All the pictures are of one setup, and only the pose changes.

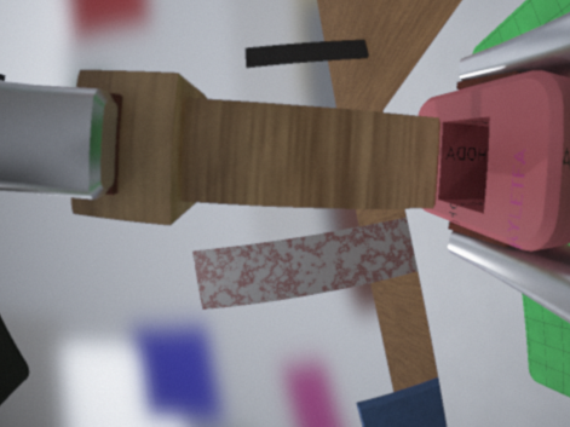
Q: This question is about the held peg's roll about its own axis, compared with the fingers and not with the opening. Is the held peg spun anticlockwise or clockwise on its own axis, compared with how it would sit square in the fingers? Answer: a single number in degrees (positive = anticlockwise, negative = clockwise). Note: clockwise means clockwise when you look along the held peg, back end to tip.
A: 0

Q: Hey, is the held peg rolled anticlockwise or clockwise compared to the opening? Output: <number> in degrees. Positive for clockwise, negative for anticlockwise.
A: 0

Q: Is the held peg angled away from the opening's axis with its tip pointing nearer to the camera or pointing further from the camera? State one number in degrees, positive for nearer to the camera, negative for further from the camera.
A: 0

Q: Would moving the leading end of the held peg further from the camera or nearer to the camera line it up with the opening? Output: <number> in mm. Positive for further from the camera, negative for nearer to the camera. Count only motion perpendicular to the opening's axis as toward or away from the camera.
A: 0

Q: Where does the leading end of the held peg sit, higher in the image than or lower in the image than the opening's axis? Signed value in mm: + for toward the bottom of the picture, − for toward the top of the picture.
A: 0

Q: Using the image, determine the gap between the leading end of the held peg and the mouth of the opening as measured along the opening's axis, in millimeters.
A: 11

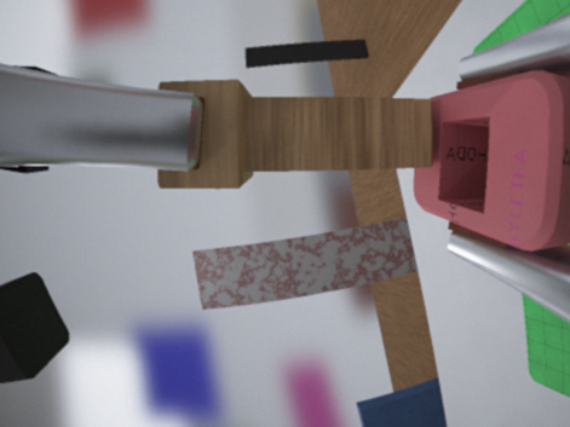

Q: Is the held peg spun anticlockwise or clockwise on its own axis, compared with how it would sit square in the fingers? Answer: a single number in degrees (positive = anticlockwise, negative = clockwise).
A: 0

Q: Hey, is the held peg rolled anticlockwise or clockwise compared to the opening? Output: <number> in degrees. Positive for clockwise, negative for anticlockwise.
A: 0

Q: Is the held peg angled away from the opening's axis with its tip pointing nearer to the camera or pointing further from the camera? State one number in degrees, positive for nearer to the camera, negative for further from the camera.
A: 4

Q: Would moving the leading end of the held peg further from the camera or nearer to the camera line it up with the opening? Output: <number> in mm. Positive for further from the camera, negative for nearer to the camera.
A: -21

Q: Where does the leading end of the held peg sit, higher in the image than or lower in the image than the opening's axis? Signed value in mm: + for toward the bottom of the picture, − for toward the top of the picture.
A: -7

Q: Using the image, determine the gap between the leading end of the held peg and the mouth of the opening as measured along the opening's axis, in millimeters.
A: 1

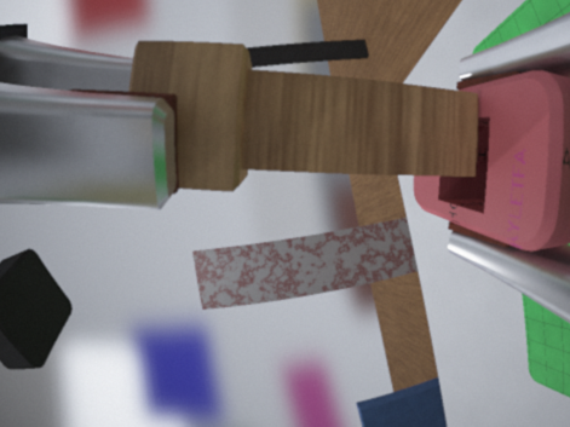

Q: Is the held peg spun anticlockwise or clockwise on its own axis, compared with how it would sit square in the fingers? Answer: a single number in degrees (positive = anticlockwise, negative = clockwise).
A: 20

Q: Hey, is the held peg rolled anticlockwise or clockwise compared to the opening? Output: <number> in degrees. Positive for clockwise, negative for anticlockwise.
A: -1

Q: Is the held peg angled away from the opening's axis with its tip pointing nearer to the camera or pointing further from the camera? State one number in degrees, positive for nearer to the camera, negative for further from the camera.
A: 1

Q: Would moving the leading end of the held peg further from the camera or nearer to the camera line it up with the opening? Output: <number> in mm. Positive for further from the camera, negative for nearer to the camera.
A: -2

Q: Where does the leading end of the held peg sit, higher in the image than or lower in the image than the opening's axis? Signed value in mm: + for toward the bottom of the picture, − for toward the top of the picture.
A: -6

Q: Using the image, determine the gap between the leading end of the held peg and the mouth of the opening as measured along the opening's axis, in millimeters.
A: 0

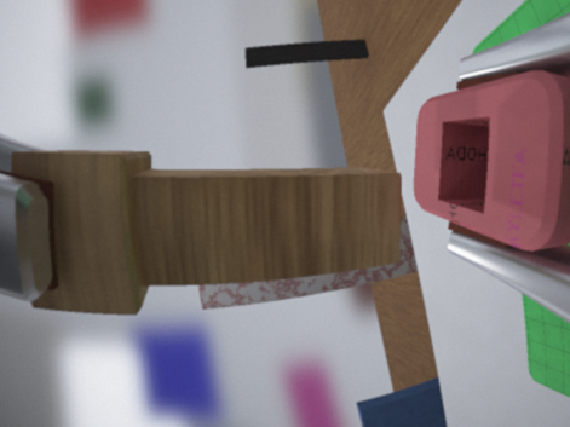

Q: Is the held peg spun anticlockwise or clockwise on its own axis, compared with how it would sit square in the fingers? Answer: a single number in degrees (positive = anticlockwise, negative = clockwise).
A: 0

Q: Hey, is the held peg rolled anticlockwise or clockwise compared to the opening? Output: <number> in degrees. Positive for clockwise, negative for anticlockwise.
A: -1

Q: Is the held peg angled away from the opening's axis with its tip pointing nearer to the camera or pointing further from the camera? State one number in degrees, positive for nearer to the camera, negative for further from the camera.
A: -9

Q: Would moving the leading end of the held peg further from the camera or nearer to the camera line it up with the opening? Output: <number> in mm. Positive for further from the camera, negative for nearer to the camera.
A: -2

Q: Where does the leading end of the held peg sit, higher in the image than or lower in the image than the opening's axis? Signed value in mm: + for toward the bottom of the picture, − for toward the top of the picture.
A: 11

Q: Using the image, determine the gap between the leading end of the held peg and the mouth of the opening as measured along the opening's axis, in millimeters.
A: 20

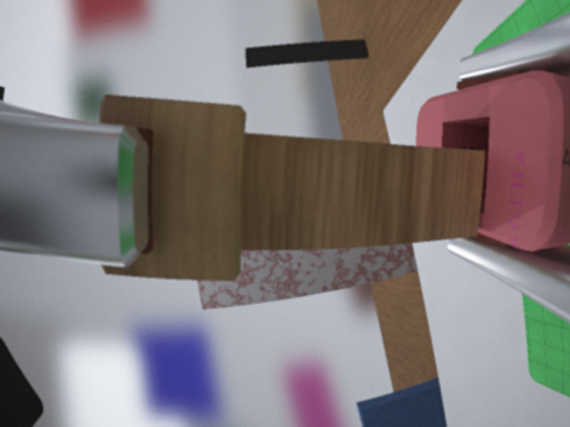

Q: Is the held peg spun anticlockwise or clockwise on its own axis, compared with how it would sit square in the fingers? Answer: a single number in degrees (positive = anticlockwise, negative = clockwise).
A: 0

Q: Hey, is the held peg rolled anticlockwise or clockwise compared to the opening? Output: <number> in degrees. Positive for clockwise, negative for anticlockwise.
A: 0

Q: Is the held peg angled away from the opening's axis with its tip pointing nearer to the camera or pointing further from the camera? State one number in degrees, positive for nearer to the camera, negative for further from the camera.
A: -8

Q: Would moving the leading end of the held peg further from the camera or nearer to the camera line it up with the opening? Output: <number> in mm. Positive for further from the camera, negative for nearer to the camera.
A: 1

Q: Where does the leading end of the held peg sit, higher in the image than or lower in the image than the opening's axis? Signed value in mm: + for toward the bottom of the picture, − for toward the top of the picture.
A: 6

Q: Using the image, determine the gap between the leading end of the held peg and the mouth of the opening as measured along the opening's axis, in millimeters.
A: 1
